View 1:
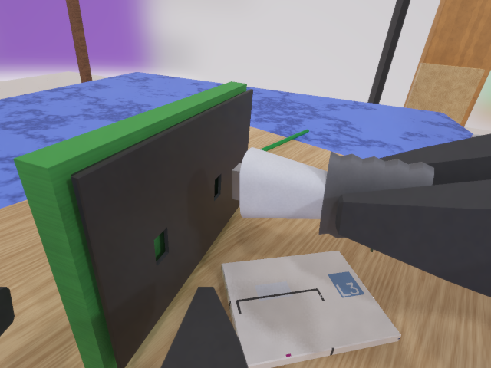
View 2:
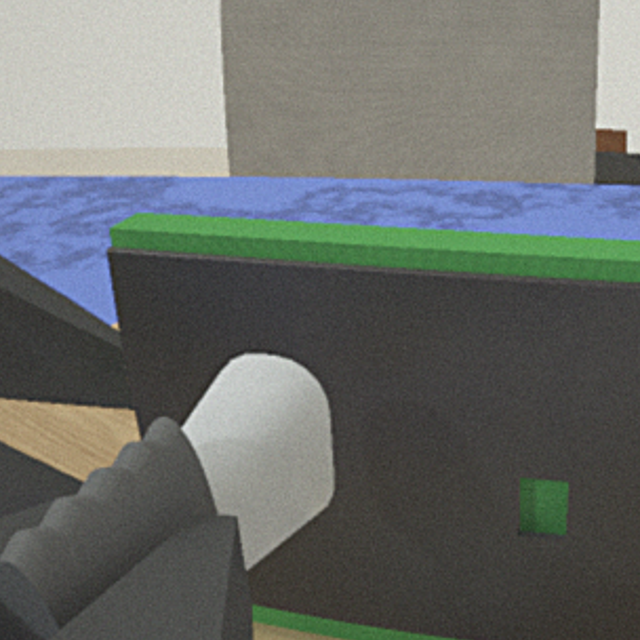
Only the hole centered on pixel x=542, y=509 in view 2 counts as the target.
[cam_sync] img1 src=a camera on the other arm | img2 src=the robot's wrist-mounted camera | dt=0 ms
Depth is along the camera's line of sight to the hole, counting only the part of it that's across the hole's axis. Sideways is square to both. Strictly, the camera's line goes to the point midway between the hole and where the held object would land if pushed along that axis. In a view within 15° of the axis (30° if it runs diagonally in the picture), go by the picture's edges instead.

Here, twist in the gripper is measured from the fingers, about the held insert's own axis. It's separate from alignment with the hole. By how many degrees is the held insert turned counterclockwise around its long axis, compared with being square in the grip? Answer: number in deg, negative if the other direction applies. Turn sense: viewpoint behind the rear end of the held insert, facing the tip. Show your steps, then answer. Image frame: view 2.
Across its tip, its midline runs from (268, 421) to (309, 427)
Square in the fingers, that would run from (268, 422) to (309, 426)
So it's rolled about 2° clockwise
So: -2
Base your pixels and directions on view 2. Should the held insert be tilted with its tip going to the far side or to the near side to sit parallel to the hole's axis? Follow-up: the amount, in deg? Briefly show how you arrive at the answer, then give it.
If it were straight, the held insert would be seen about 39° from end-on
It's seen about 35° from end-on
Its rear end leans 39 - 35 = 4° to the near side, so its tip points to the far side
So: 4° to the near side
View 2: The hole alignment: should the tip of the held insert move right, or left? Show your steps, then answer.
Tip at (288, 424), hole at (542, 509)
Gap along the axis ≈ 27.5 mm
Pushed straight in, it lands at (337, 358)
Its miss has a component of 249.7 px left
Scale that way ≈ 4.71 px/mm
Offset = 249.7 / 4.71 = 53.0 mm
So: Right
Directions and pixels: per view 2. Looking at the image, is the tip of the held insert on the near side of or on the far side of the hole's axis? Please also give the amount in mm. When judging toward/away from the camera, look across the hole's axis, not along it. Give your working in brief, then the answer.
View 2: tip at (288, 424), hole at (542, 509)
View 1: tip at (235, 180), hole at (217, 187)
Let g be the gap along the axis, d the offset away from view 2's camera, and s the offset to the right in view 2
s ≈ -53.0 mm
In view 2 it looks -5.2 mm out along the axis: 0.6 g + 0.77 d + 0.19 s = -5.2
In view 1 it looks 7.0 mm out along the axis: 0.94 g + 0.07 d + 0.34 s = 7.0
Solving: g = 27.8 mm, d = -15.3 mm
So: 15.3 mm to the near side
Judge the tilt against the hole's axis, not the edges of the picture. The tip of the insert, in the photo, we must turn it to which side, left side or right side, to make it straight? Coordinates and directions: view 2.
left
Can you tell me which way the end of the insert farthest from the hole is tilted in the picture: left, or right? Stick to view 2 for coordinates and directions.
Left
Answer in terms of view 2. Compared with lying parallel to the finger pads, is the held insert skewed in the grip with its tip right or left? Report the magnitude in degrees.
8° right
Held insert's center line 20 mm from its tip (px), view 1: (278, 188)
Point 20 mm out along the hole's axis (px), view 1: (246, 194)
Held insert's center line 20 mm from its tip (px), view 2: (241, 475)
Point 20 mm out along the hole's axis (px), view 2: (531, 568)
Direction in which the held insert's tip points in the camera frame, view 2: [0.15, -0.22, 0.96]
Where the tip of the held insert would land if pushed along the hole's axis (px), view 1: (181, 167)
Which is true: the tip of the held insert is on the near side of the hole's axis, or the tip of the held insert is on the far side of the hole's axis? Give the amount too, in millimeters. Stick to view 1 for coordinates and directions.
54.9 mm to the near side
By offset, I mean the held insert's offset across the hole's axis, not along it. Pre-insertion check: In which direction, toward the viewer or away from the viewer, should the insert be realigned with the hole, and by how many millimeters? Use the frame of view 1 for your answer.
Away from the viewer, 54.9 mm
